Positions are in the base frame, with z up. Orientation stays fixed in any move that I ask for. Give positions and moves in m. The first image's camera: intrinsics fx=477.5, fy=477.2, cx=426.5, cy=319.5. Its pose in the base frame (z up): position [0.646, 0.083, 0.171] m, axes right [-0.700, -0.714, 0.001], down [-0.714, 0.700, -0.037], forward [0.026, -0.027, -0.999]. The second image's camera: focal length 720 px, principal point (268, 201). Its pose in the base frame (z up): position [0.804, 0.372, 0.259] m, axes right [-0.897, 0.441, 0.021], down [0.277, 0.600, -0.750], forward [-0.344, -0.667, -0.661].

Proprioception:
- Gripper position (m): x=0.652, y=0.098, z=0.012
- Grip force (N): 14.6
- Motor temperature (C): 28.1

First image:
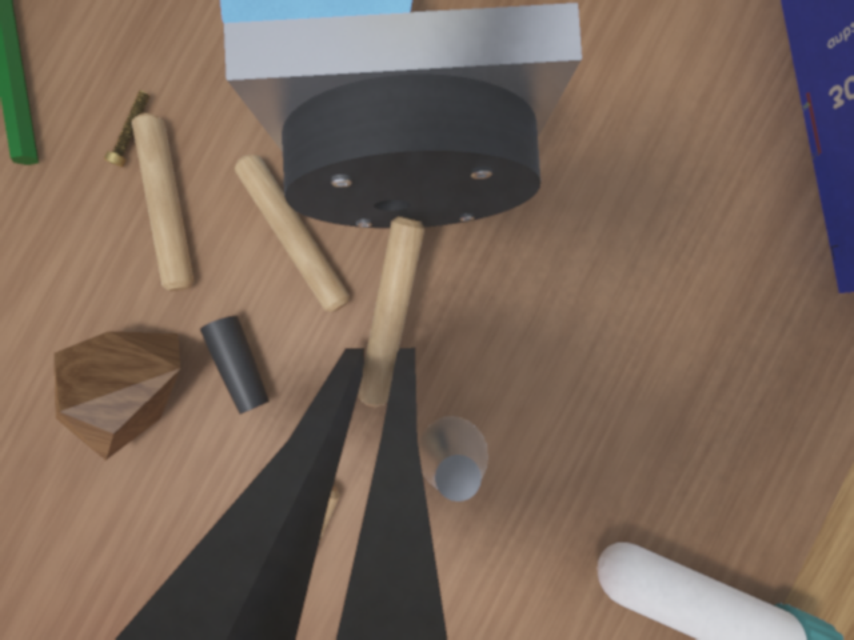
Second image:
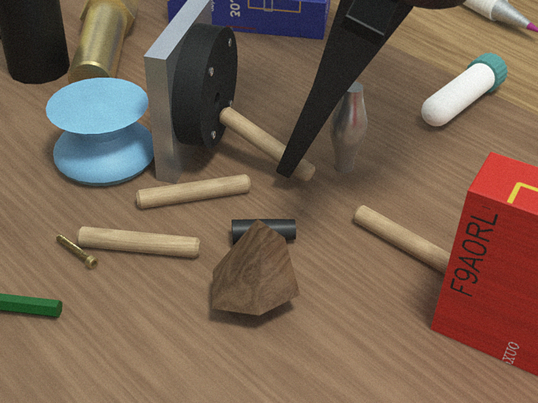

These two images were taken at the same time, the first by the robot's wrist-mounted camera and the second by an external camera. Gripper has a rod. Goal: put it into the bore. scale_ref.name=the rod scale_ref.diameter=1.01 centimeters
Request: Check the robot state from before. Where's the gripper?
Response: x=0.652, y=0.098, z=0.012
